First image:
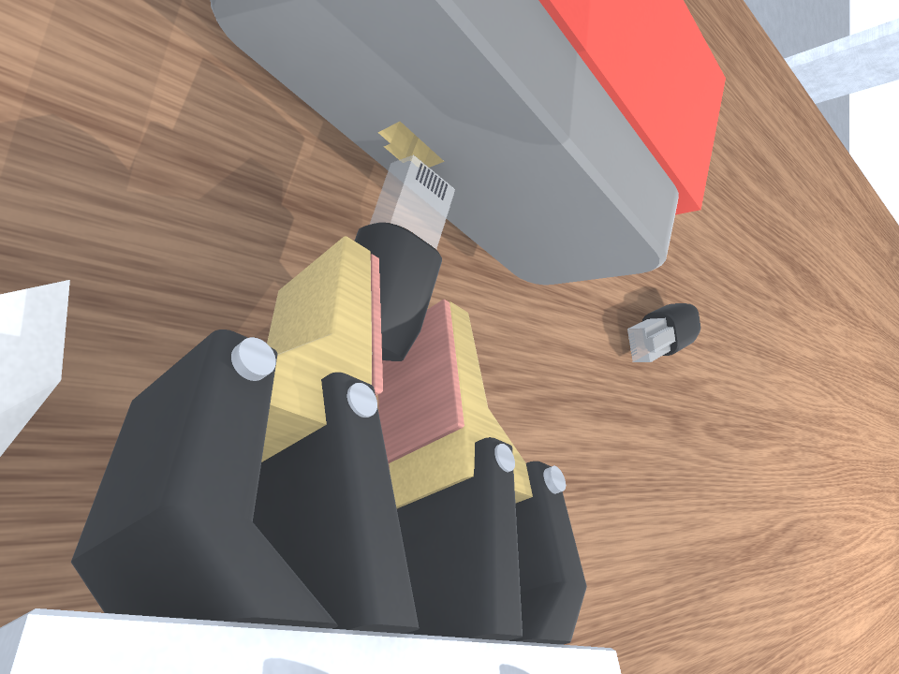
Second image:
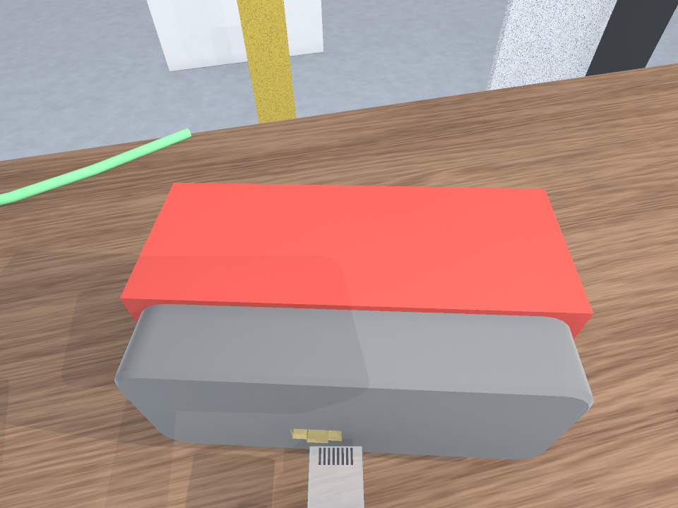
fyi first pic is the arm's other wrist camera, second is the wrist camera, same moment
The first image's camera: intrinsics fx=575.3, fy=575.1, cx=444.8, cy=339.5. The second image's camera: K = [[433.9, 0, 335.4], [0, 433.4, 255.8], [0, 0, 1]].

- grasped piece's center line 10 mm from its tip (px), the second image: (335, 499)

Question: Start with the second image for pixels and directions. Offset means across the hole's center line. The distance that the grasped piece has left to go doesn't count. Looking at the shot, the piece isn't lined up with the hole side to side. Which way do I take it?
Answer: Left

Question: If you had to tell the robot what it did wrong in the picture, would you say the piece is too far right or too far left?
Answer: I'd say it's too far right.

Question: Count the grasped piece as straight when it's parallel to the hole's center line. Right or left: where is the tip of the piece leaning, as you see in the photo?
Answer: left
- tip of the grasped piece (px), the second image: (335, 449)
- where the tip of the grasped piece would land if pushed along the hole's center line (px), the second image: (336, 435)
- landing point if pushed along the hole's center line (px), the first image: (428, 162)
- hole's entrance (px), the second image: (316, 434)
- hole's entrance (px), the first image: (411, 147)
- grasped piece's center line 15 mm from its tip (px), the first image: (401, 243)
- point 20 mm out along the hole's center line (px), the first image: (376, 236)
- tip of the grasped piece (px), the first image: (423, 175)
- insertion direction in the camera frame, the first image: [0.29, -0.90, 0.31]

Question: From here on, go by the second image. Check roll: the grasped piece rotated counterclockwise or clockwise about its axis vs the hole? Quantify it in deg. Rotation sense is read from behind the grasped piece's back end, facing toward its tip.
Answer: 2 deg clockwise

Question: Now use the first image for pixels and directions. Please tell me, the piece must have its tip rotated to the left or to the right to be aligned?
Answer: To the right.

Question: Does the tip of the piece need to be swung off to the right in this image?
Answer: Yes.

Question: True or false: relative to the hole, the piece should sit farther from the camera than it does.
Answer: False

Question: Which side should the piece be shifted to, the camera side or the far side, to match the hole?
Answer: The camera side, 2.4 mm.
